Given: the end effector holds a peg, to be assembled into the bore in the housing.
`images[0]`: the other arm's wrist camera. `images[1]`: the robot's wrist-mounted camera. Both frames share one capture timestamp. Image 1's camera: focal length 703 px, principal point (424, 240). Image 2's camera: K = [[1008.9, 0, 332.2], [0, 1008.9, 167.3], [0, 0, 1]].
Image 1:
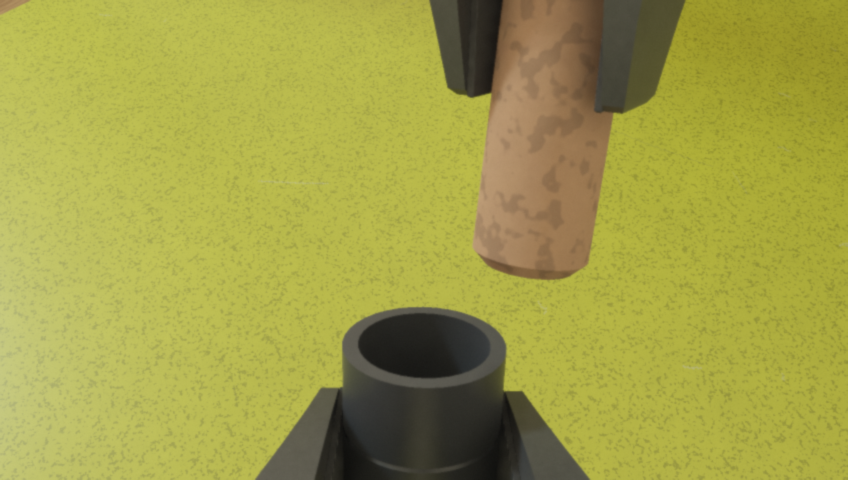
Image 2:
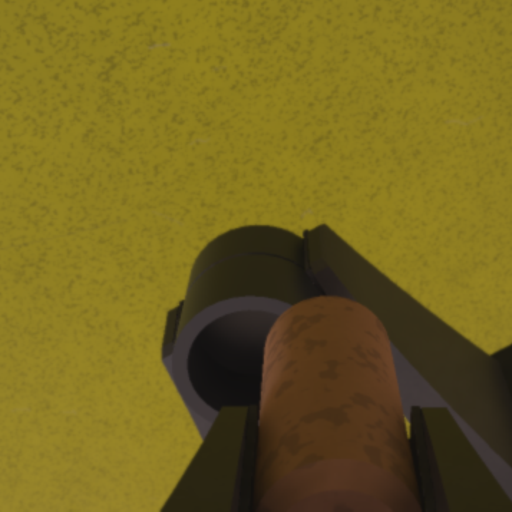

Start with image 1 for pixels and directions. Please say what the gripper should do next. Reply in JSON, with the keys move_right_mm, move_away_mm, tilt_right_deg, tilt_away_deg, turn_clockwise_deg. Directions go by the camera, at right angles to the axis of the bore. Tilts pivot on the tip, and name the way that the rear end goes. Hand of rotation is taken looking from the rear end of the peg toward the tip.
{"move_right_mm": -14.3, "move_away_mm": -4.7, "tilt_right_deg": -4, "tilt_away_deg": -6, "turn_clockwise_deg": 0}
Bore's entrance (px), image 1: (424, 342)
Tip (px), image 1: (528, 265)
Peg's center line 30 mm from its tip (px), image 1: (559, 52)
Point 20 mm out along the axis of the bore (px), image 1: (428, 212)
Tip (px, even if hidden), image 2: (327, 347)
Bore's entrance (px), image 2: (252, 366)
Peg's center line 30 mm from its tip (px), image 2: (334, 473)
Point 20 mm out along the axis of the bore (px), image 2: (244, 454)
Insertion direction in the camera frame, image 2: [-0.02, -0.39, 0.92]
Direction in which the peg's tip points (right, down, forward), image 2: [-0.03, -0.27, 0.96]
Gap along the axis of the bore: 11 mm
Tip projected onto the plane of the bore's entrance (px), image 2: (325, 304)
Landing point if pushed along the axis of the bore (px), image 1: (521, 334)
